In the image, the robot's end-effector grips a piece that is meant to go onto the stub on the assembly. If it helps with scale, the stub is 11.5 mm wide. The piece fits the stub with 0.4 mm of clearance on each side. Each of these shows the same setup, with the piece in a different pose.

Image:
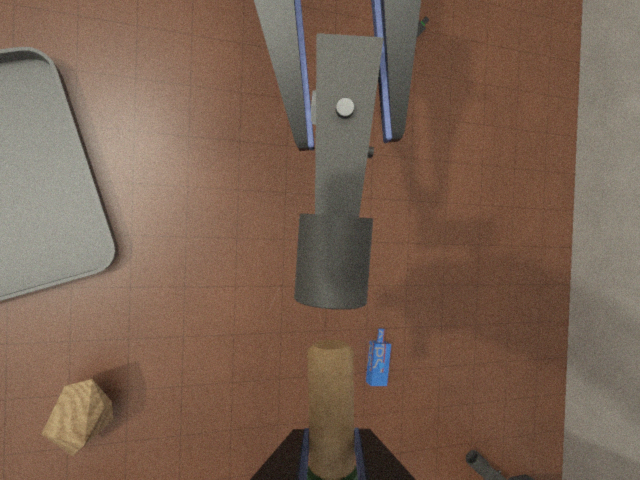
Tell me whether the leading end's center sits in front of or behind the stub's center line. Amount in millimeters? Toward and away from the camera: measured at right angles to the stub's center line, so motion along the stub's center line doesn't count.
13 mm in front

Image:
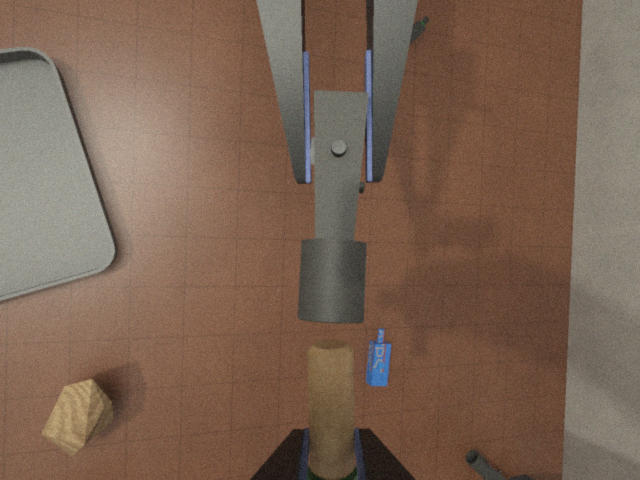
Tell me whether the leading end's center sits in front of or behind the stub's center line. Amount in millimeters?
5 mm in front

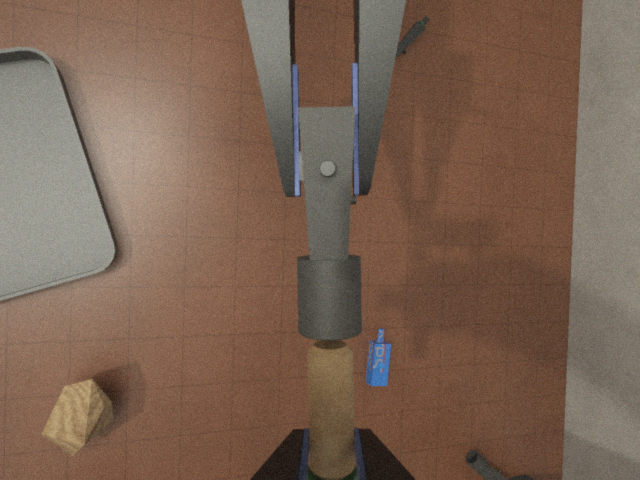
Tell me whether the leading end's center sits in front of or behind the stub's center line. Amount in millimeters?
0 mm

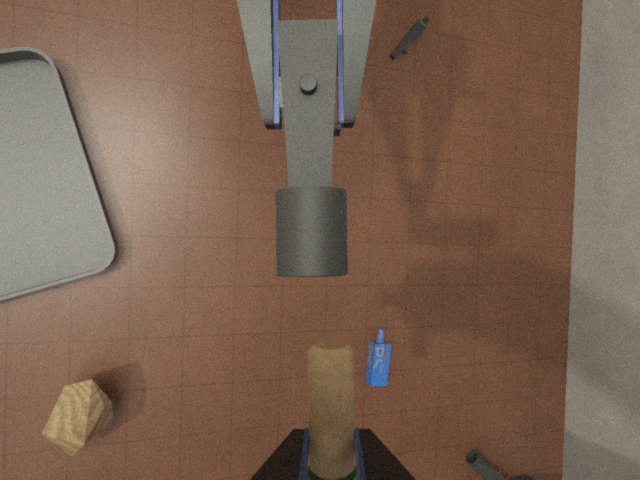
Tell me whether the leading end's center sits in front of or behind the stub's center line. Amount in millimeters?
11 mm in front

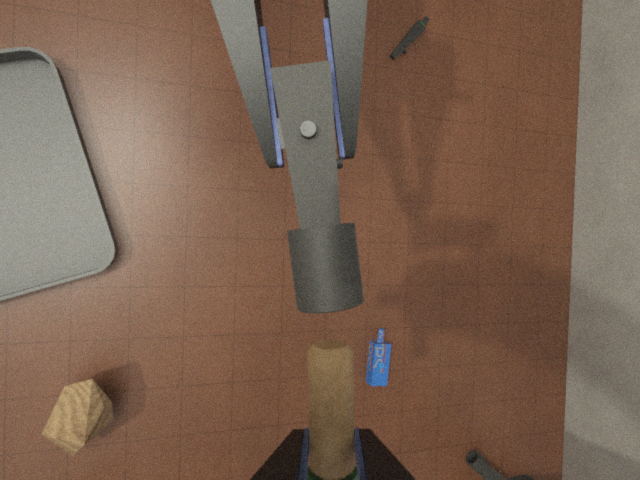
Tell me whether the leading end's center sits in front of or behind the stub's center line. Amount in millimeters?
6 mm in front

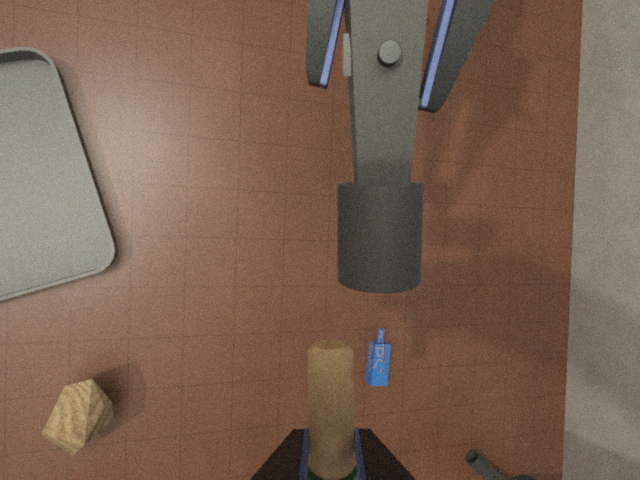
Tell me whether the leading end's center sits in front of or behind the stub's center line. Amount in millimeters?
22 mm in front

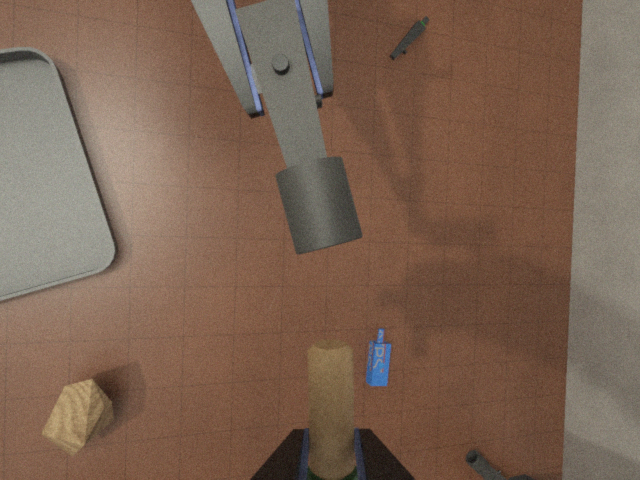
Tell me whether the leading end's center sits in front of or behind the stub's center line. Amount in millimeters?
7 mm in front

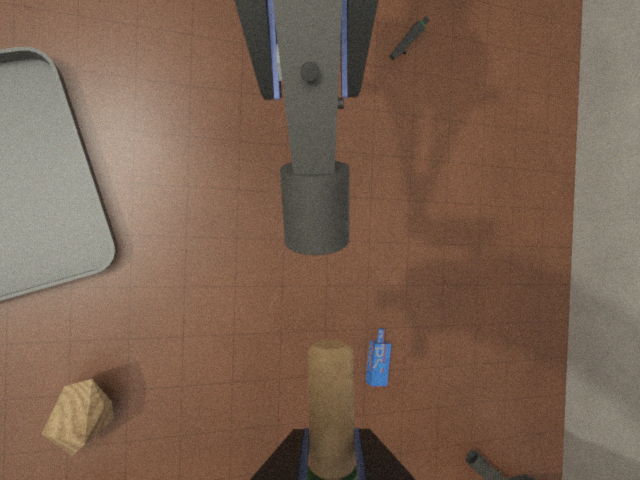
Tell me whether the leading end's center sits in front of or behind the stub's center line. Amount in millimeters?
0 mm
